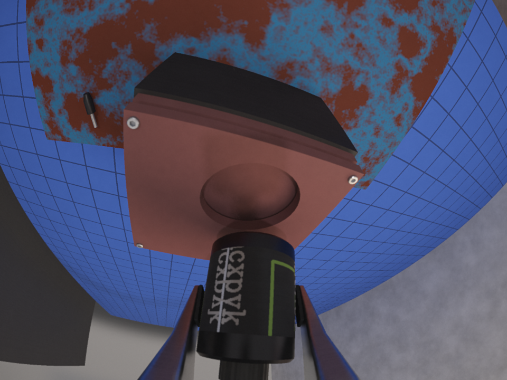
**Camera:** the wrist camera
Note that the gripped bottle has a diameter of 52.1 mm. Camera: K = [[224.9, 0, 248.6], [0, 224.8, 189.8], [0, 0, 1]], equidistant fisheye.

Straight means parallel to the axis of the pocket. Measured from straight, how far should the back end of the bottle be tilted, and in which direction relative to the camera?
3°, toward the camera
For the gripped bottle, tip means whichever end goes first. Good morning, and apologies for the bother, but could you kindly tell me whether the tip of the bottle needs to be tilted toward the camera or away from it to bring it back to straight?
Away
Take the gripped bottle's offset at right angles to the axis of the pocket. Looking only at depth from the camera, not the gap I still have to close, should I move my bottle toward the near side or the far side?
Toward the near side.
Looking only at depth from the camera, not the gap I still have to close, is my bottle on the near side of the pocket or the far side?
It's on the far side.
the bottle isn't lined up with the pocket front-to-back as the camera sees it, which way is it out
back, away from the camera
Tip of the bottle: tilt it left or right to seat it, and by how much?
Left by 6°
